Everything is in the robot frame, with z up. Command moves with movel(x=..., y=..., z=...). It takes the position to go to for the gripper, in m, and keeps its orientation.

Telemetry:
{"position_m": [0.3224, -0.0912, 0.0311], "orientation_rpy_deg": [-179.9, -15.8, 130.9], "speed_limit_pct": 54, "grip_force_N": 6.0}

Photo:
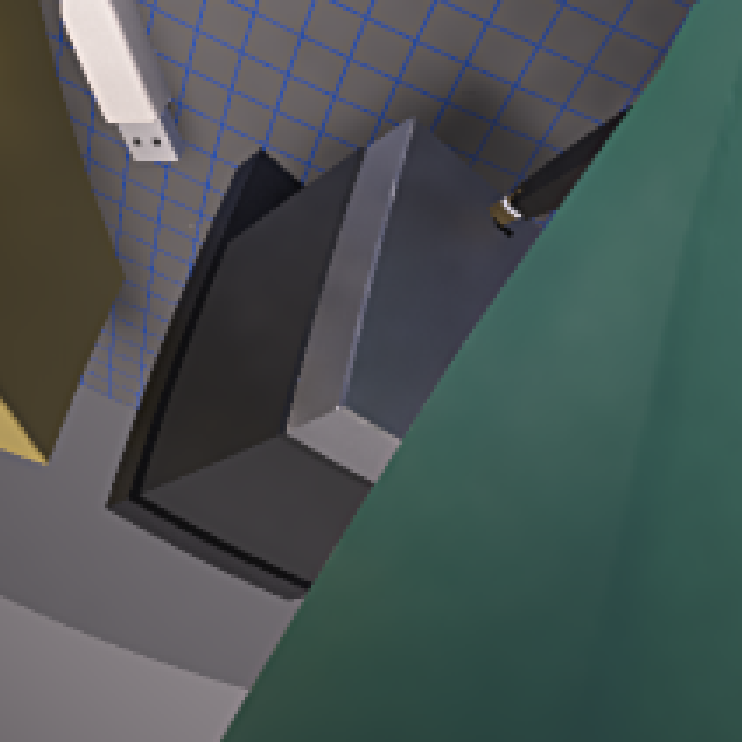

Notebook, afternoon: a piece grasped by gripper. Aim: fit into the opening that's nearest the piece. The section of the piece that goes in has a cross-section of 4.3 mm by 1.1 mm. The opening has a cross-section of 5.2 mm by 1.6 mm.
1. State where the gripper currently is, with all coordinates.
[0.3224, -0.0912, 0.0311]
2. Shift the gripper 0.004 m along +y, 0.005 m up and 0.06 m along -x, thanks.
movel(x=0.2624, y=-0.0872, z=0.0361)
